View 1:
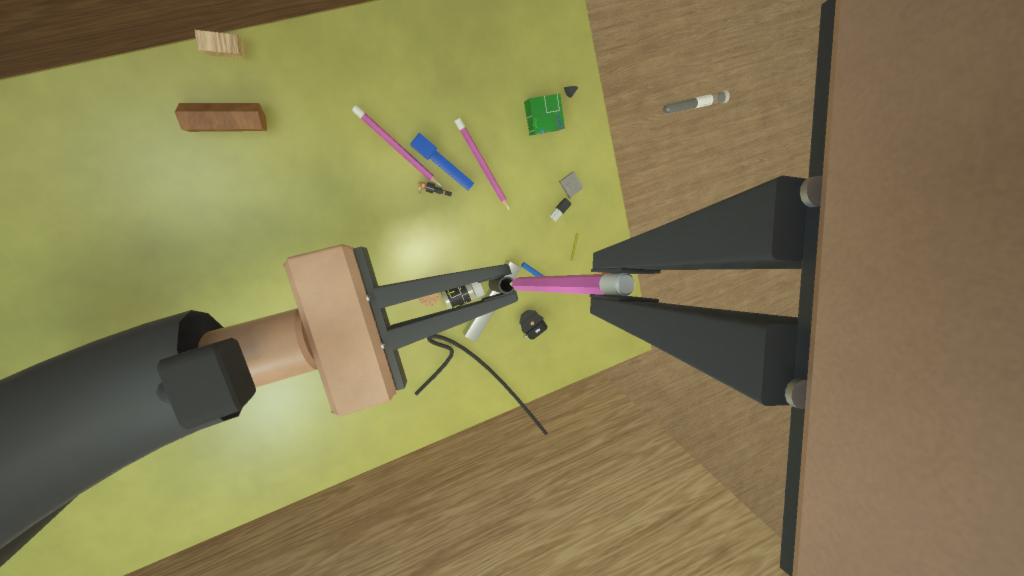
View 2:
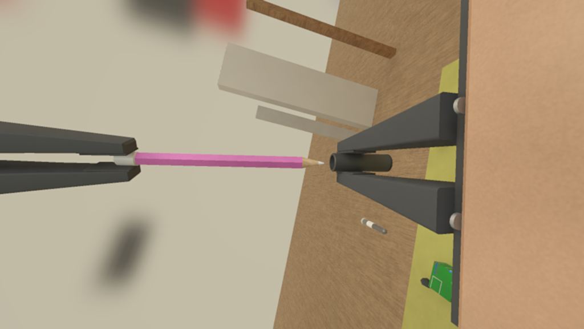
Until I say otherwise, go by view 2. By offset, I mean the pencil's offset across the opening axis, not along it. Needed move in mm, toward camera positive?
2 mm

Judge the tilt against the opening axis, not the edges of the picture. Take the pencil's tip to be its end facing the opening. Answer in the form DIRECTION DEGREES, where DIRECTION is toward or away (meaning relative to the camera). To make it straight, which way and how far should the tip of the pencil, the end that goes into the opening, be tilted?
away 7
